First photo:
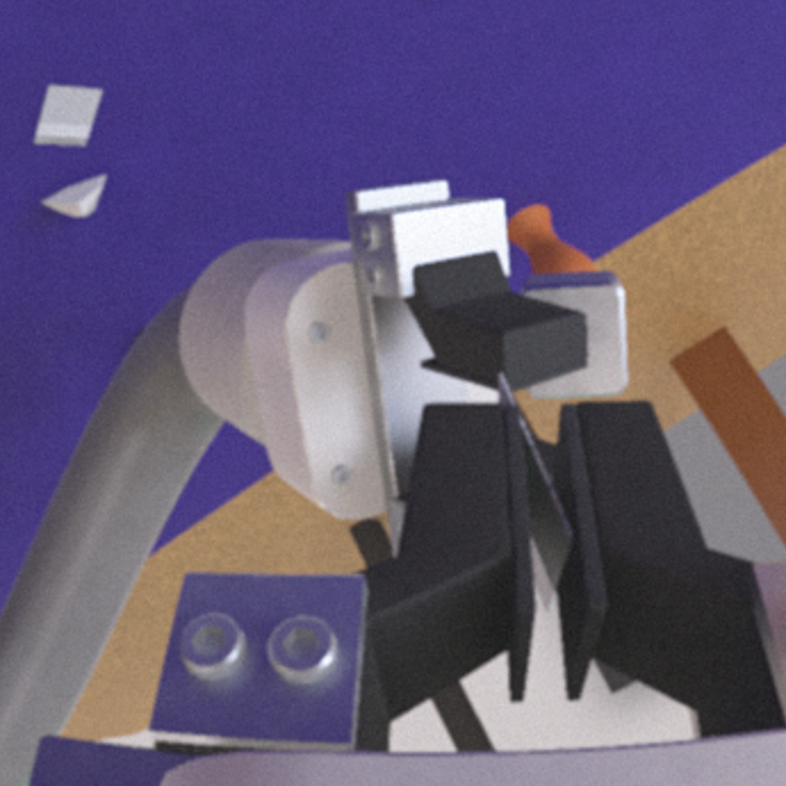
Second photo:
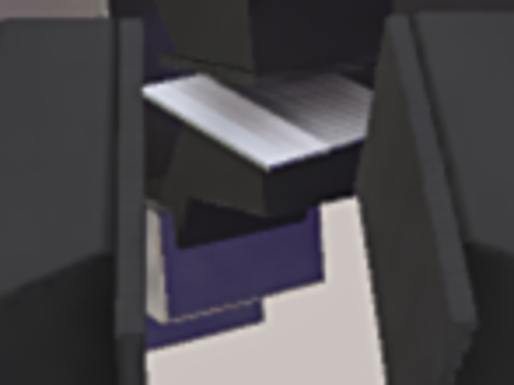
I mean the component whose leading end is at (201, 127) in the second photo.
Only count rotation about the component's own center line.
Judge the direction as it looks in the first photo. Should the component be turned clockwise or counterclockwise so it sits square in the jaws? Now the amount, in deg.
18.2° clockwise

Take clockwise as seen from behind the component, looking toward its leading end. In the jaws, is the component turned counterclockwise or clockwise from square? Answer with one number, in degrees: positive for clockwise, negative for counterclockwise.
-18.2

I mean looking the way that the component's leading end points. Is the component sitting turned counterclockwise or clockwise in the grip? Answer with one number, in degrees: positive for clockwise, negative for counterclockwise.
-18.2

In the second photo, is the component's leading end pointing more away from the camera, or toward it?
Toward
